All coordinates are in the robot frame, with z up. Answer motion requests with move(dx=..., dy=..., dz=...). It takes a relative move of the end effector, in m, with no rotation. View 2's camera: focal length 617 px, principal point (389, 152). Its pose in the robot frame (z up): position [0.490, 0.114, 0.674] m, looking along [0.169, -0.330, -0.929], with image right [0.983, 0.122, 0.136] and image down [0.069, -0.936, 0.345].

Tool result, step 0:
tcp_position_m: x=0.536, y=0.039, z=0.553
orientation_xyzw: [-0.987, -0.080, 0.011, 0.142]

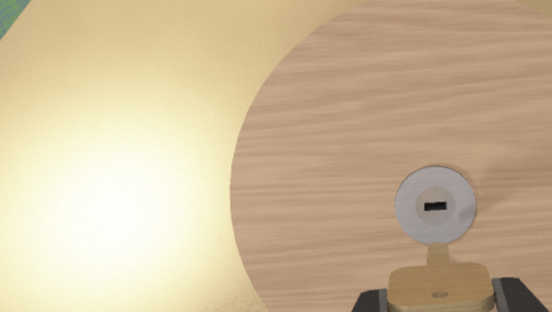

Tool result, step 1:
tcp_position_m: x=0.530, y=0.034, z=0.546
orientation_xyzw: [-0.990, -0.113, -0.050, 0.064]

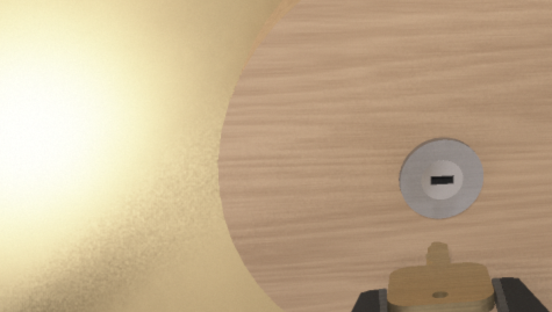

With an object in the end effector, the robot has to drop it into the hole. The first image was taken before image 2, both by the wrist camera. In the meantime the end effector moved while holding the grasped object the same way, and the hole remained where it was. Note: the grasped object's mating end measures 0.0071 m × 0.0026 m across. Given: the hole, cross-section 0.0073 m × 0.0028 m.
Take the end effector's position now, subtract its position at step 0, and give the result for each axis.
x=-0.006, y=-0.005, z=-0.007
